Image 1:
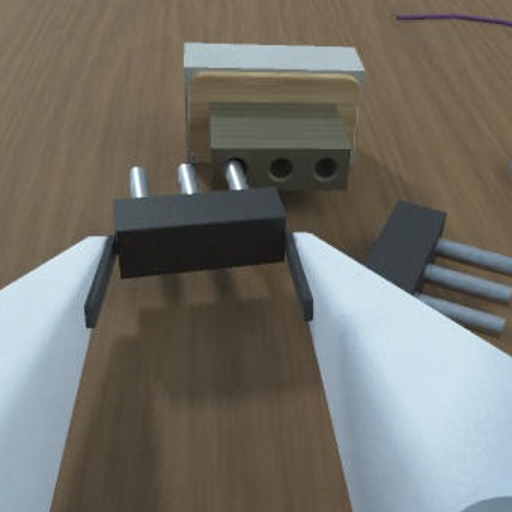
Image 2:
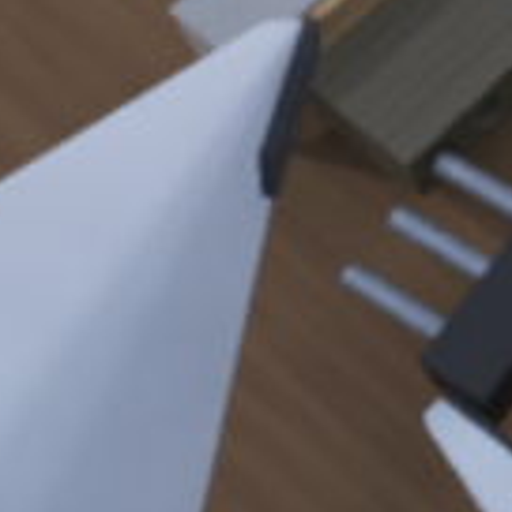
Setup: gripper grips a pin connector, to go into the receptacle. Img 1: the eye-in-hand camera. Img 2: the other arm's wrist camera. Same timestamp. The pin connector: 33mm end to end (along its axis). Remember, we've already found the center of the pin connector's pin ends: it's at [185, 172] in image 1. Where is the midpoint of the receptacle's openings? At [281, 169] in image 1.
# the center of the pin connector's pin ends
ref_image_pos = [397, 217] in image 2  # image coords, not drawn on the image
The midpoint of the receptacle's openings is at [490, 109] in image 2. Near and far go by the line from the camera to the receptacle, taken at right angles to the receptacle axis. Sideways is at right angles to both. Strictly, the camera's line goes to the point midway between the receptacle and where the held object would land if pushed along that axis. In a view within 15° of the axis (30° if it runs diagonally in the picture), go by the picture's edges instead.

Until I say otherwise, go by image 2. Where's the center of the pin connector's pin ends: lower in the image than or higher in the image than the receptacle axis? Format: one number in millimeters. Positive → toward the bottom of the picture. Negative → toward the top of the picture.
23.8
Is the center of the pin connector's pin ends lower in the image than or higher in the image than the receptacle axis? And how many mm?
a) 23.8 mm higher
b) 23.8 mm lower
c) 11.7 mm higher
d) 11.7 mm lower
b
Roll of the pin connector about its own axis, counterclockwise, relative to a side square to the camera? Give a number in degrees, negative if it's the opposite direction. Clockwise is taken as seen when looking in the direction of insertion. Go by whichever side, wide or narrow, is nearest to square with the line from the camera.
-13.7
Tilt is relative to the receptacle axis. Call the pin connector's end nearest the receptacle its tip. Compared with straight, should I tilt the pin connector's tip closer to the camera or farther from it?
Farther from the camera.
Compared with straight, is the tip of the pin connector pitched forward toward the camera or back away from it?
The tip is pitched forward toward the camera.
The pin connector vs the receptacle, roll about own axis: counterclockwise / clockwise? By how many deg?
0.7° counterclockwise
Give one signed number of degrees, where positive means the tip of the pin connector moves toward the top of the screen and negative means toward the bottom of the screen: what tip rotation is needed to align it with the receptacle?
7.2
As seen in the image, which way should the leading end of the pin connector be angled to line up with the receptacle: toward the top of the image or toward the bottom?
top
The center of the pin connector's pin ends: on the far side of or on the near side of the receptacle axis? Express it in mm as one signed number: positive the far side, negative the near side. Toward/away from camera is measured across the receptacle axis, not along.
-7.0
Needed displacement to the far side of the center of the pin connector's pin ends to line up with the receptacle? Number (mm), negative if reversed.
7.0
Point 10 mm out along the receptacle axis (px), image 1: [284, 189]
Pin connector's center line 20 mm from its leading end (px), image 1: [196, 214]
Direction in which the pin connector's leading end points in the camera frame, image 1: [-0.25, -0.61, 0.75]
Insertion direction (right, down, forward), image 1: [-0.12, -0.62, 0.78]
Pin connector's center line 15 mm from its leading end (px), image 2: [469, 262]
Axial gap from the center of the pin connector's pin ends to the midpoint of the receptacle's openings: 3.0 mm
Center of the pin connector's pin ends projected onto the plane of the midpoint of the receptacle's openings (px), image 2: [384, 207]
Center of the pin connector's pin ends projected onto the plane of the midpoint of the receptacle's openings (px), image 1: [185, 166]
